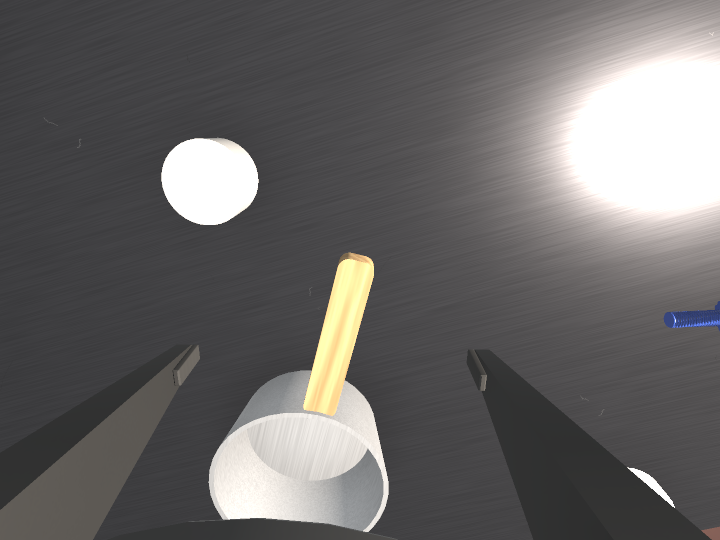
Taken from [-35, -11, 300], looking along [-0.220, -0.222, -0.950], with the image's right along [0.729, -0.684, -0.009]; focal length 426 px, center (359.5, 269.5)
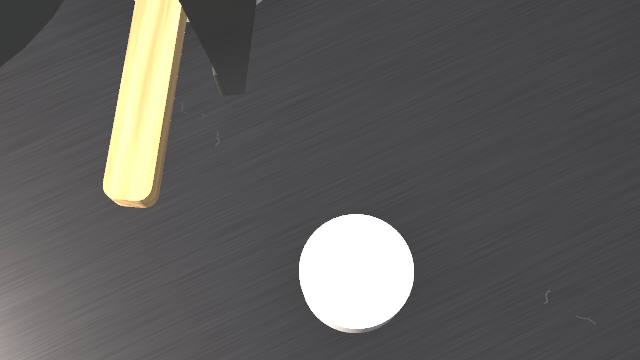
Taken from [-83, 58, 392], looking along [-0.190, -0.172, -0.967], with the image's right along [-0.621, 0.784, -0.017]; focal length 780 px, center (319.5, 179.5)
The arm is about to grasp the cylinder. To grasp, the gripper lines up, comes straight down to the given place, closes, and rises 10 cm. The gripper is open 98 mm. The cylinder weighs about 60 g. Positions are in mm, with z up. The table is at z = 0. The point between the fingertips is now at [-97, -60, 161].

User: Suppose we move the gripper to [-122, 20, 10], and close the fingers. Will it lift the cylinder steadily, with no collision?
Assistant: Yes
